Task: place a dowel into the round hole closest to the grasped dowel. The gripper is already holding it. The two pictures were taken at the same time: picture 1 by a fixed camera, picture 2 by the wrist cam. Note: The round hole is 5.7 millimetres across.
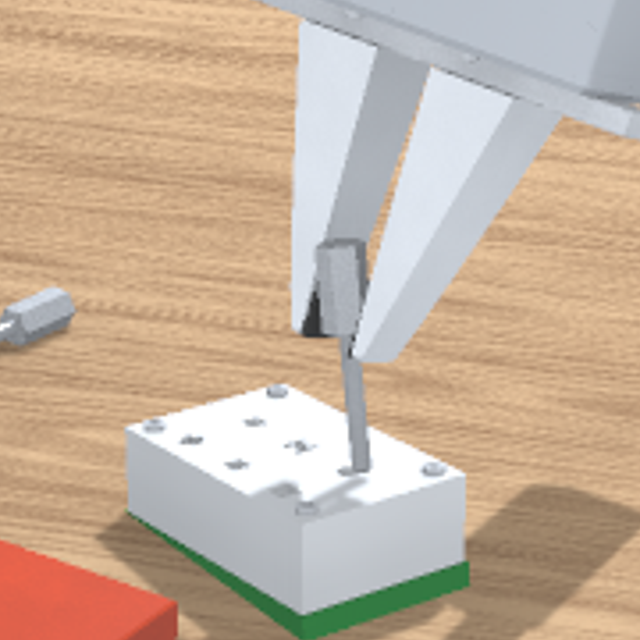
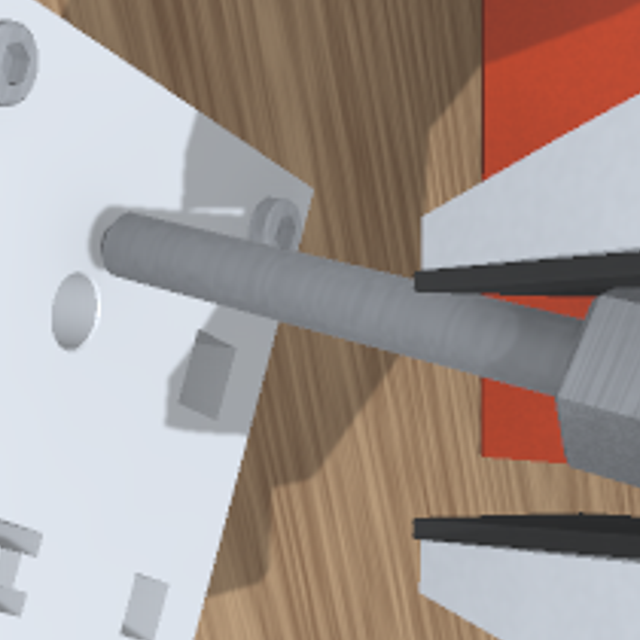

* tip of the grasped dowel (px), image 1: [362, 471]
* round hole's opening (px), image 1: [348, 471]
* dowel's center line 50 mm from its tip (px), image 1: [342, 271]
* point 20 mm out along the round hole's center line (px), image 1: [348, 395]
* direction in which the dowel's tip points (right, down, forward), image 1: [0.11, 0.95, 0.31]
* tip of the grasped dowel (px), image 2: [114, 242]
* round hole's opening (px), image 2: [76, 311]
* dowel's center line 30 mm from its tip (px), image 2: [513, 344]
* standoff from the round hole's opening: 0.0017 m
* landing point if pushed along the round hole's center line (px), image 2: [94, 240]
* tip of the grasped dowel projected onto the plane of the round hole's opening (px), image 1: [362, 478]
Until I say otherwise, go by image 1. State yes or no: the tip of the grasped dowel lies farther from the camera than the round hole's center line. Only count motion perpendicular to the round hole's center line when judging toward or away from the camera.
no
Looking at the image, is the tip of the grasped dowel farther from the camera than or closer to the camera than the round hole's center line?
closer
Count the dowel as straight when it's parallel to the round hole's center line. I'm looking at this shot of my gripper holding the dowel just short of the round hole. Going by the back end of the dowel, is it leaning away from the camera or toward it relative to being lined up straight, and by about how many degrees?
Away from the camera, 6°
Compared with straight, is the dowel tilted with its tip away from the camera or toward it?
It's tilted with its tip toward the camera.
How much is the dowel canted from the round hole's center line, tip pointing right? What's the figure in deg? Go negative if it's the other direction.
5
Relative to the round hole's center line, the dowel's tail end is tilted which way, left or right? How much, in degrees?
left, 5°
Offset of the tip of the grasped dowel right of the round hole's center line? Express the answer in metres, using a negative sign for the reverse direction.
0.0034
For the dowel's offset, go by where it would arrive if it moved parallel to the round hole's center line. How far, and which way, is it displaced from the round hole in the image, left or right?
3.4 mm right
